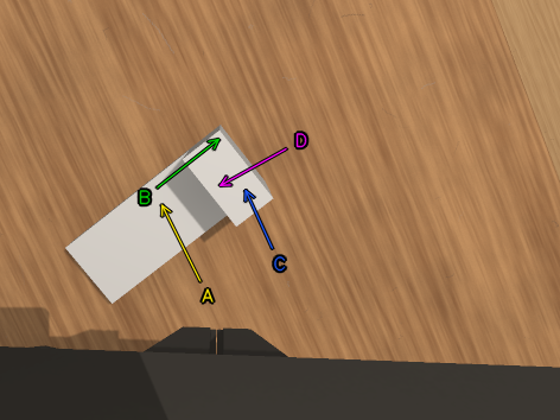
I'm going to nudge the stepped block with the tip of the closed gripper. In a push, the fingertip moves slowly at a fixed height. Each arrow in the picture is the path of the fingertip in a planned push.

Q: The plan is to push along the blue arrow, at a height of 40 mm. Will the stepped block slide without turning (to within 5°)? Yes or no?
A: No

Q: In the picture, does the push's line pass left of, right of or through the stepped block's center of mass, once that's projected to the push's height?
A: Right of it

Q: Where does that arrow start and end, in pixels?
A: From (272, 248) to (245, 190)
